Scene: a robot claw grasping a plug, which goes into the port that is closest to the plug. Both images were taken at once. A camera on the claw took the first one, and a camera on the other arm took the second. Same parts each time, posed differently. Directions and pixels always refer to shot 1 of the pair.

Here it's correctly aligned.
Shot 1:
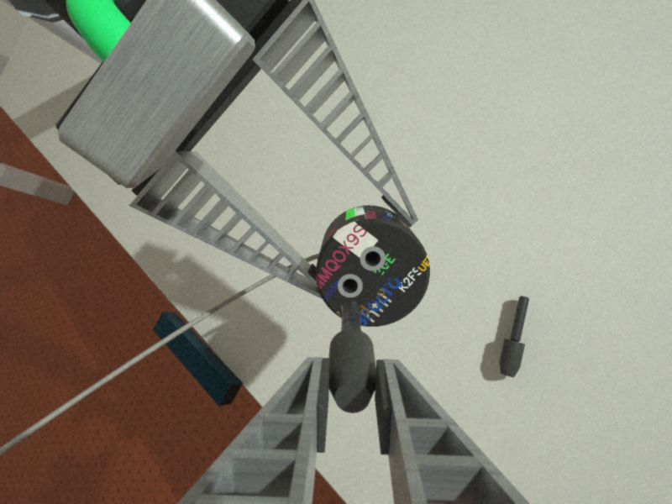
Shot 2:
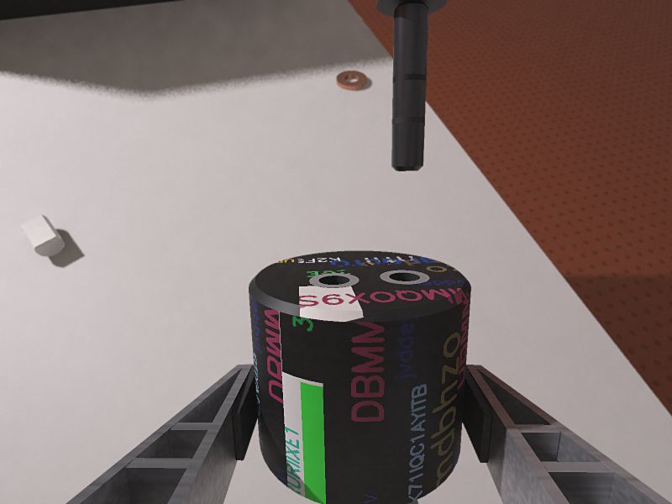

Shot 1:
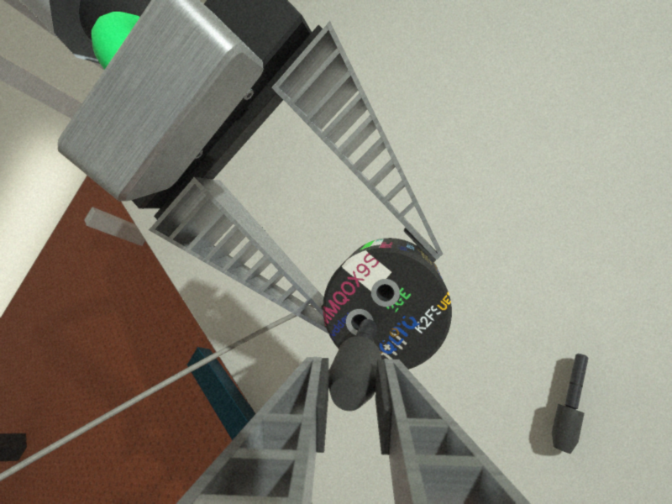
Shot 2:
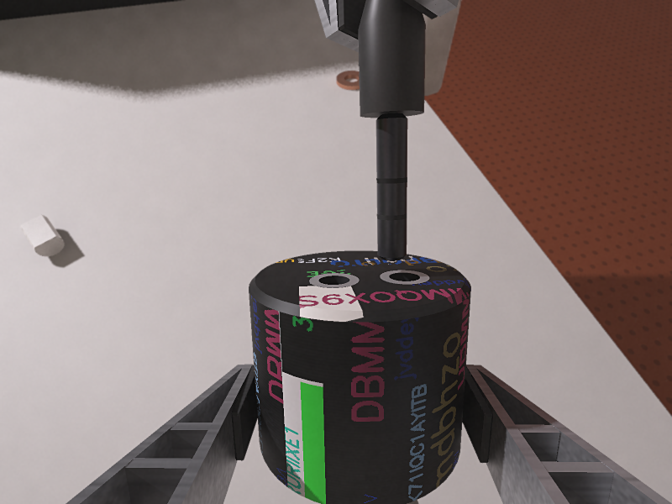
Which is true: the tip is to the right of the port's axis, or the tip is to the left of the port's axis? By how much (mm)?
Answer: 3.6 mm right
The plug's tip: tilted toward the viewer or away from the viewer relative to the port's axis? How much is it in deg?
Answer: 2° away
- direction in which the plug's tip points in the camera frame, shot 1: [0.18, -0.11, 0.98]
